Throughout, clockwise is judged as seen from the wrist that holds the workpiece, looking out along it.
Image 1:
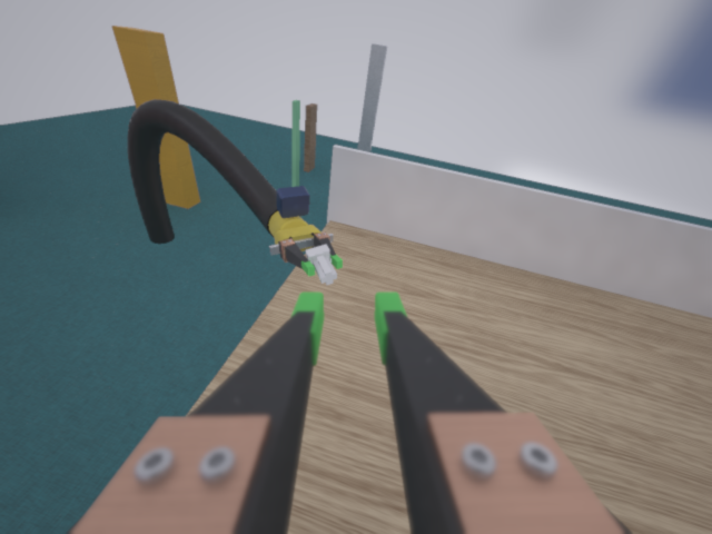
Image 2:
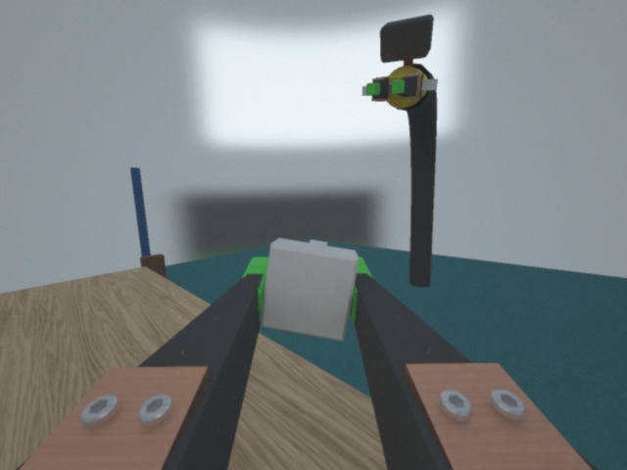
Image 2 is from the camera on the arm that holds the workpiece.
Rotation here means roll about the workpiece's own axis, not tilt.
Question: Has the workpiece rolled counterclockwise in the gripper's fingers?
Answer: no
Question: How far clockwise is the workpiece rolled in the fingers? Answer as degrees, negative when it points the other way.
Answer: 9
